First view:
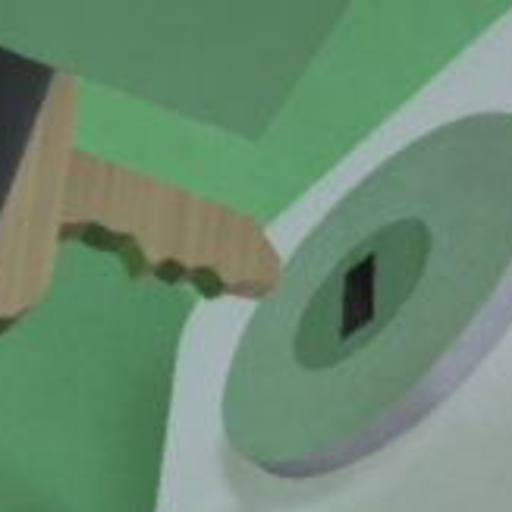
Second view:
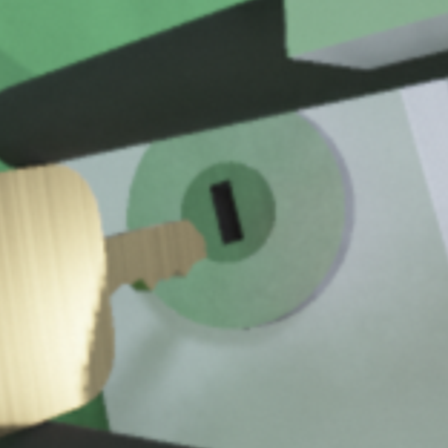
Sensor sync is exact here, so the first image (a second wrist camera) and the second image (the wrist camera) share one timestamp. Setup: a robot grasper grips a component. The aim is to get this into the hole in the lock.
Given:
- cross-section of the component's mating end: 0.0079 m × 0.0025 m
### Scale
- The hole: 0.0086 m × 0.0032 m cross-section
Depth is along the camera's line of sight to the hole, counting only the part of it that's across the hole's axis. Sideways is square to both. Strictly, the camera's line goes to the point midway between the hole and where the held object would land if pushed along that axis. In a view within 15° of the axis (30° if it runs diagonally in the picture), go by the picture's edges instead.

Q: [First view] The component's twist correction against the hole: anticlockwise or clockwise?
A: The twist correction is anticlockwise.

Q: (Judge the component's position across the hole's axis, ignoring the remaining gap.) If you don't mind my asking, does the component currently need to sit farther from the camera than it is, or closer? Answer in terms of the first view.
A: farther

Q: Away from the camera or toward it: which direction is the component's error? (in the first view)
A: Toward the camera.

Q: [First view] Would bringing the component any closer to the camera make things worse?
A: Yes

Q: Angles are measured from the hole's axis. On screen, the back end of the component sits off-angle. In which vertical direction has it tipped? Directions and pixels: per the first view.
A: Down

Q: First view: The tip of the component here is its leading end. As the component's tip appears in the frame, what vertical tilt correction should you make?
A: Tip tilted down

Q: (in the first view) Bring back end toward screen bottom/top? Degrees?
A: Toward screen top, 11°

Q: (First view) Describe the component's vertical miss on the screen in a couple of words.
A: Too far down
